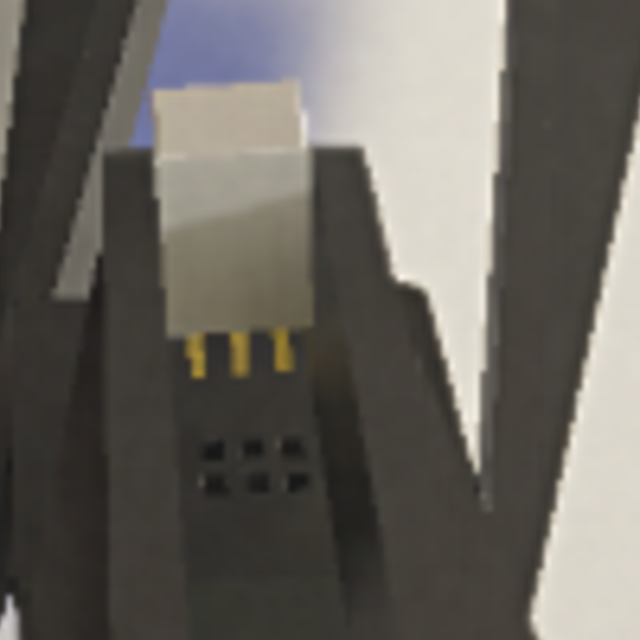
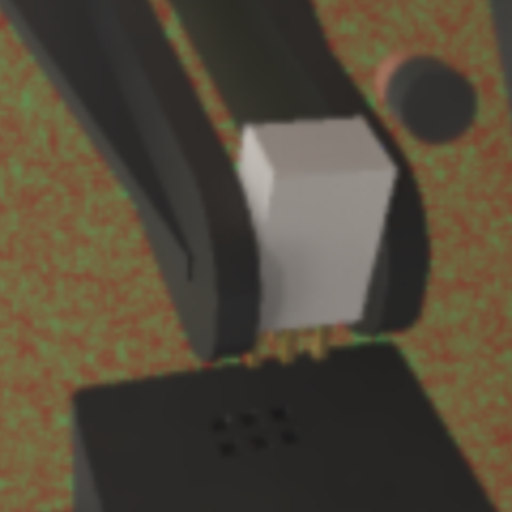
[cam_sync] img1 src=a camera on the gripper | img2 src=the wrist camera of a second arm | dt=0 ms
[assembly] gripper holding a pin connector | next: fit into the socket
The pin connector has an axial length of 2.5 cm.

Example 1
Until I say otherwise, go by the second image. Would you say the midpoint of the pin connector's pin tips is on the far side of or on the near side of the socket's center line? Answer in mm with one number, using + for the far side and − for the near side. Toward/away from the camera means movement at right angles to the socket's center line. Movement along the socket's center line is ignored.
-0.4

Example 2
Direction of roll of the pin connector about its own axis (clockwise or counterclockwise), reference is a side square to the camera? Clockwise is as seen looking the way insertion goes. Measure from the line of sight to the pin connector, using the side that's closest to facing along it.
counterclockwise

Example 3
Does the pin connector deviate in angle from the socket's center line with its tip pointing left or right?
left

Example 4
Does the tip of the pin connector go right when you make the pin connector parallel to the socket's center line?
yes
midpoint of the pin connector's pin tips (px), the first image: (238, 352)
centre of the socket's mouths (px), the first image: (254, 465)
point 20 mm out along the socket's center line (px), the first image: (257, 300)
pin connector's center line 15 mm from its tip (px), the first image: (232, 216)
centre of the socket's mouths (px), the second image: (255, 430)
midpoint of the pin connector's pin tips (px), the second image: (281, 347)
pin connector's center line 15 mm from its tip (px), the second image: (303, 233)
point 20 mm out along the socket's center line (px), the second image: (271, 290)
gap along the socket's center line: 12.9 mm
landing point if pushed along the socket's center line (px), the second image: (270, 434)
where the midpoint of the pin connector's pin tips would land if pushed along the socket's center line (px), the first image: (237, 456)

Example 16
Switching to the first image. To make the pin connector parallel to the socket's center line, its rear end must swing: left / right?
right

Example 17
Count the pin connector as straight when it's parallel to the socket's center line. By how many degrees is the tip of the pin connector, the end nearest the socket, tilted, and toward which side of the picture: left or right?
2° to the right
